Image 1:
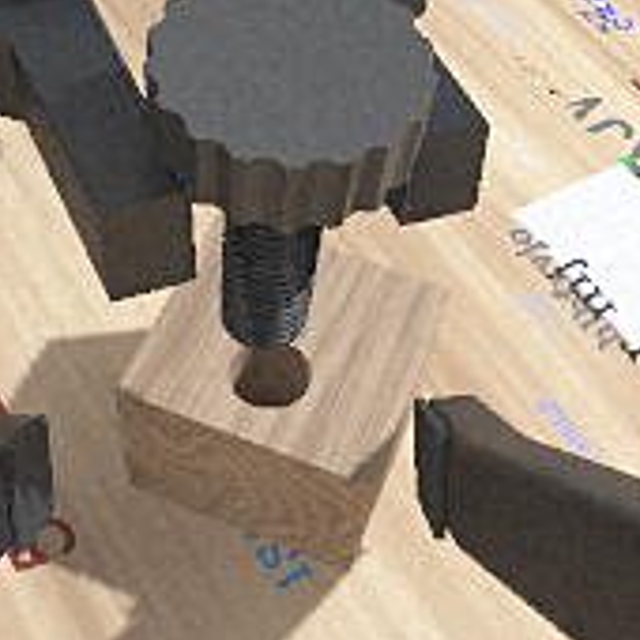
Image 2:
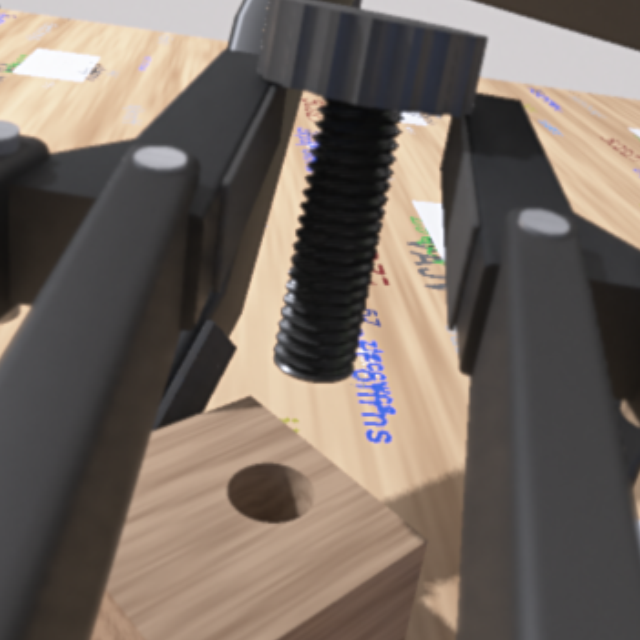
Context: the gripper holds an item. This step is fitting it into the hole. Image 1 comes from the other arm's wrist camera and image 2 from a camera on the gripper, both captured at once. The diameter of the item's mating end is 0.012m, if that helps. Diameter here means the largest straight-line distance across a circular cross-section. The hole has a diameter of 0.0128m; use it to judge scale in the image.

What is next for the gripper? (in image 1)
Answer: Tilt the item's tail end 5.9 degrees to the far side, pivoting on its bottom. Move the item 1 mm right and 4 mm to the far side. Then push it straight in.
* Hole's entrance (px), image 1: (269, 373)
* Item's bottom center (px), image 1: (263, 314)
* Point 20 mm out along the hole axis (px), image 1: (275, 292)
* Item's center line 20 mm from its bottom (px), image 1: (272, 229)
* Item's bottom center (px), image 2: (313, 365)
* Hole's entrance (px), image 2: (271, 491)
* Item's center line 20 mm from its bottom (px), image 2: (338, 232)
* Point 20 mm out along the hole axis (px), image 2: (290, 372)
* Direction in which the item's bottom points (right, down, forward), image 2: [-0.19, 0.96, 0.19]
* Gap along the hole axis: 20 mm
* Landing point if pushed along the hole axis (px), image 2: (293, 481)
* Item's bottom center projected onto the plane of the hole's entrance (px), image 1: (258, 394)
